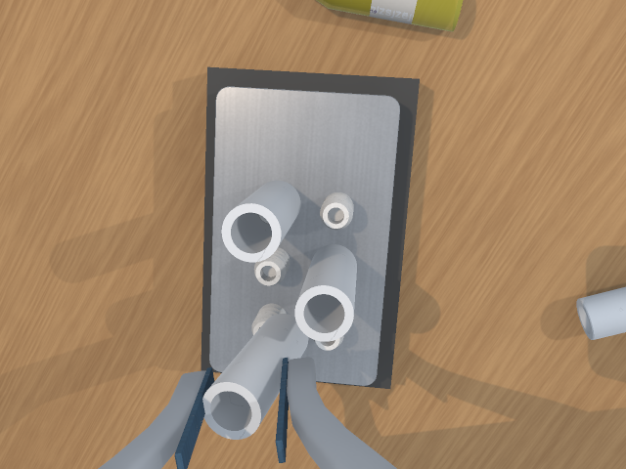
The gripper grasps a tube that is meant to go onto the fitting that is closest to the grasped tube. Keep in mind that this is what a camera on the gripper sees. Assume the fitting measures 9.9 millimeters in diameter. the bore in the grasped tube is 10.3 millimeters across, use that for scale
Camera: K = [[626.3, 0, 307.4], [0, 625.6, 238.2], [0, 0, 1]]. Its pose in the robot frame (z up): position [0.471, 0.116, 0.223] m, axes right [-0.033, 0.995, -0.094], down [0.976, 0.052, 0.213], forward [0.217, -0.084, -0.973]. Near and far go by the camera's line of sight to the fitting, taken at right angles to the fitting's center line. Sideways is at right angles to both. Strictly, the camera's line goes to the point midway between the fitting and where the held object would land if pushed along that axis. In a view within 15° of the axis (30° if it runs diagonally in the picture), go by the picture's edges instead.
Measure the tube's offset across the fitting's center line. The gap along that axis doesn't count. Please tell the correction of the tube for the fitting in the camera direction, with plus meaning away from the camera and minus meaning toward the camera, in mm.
+2 mm
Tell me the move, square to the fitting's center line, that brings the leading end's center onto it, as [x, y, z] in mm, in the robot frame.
[0.4, -6.4, 0.0]
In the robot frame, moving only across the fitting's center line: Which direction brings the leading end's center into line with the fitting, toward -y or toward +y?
-y
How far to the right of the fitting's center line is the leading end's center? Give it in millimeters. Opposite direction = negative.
+6
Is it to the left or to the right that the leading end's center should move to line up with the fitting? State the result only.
left
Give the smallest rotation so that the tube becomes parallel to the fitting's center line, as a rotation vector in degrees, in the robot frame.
[-8, -2, 0]
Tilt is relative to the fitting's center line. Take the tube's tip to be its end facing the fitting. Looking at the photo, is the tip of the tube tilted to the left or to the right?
To the right.
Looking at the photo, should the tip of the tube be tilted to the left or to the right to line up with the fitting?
To the left.
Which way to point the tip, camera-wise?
Away from the camera.
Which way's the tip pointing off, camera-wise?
Toward the camera.
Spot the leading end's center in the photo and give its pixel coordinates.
(285, 336)
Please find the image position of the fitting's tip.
(265, 333)
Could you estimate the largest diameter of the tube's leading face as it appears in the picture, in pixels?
49 px
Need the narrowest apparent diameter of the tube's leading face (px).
43 px
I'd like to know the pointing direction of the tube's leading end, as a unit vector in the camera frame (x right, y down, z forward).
[0.24, -0.23, 0.94]
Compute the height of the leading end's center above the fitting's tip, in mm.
2 mm
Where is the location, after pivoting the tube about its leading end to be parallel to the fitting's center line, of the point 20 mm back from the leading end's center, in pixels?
(275, 362)
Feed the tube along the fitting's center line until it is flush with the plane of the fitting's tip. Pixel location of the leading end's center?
(286, 333)
